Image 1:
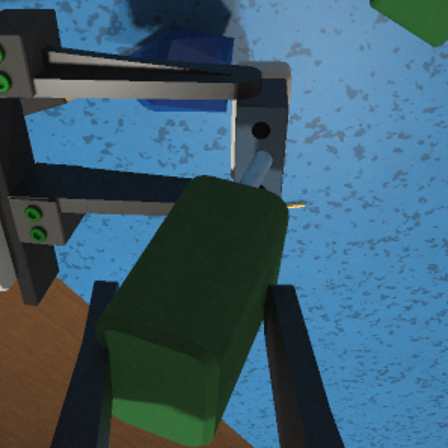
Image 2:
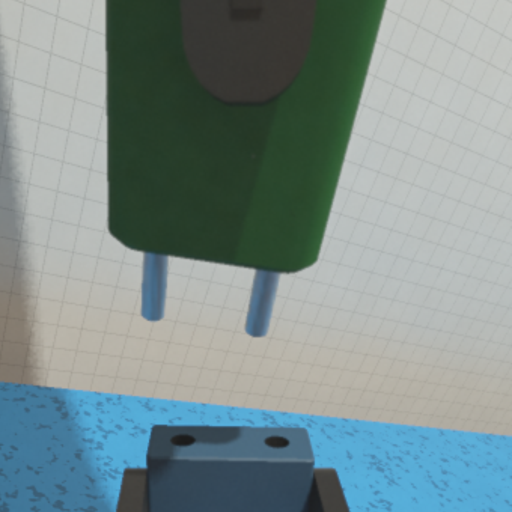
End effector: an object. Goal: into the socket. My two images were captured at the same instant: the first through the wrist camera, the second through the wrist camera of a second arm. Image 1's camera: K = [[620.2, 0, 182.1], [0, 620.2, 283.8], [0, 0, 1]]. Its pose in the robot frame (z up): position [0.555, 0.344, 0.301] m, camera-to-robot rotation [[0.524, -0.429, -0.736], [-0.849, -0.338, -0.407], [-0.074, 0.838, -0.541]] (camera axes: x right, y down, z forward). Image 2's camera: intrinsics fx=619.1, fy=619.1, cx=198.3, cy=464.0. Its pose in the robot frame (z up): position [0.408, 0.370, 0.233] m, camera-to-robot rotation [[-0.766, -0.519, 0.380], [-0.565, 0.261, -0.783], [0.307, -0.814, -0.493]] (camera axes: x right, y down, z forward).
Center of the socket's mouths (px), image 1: x=259, y=162
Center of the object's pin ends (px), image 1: x=259, y=190
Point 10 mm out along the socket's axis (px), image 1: x=259, y=180
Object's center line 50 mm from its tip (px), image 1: x=181, y=339
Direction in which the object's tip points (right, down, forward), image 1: [0.38, -0.67, 0.64]
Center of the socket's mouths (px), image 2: x=229, y=441
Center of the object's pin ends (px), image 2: x=204, y=324
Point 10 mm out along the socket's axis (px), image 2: x=231, y=396
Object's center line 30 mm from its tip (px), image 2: x=225, y=153
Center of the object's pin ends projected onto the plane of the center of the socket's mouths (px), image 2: x=203, y=441
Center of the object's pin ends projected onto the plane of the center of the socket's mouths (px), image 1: x=259, y=144
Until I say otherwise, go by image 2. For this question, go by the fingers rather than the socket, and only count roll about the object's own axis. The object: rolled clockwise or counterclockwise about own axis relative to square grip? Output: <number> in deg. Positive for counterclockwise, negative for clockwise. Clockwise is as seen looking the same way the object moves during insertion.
1
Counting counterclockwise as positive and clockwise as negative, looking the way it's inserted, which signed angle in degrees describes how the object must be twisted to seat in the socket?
4°
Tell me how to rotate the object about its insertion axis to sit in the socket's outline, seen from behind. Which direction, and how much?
Counterclockwise, 4 degrees
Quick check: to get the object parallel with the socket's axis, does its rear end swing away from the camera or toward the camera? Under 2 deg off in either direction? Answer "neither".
Away
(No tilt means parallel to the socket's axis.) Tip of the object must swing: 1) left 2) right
2
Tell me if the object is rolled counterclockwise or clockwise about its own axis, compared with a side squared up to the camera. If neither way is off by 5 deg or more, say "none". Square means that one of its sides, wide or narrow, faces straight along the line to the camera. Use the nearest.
none
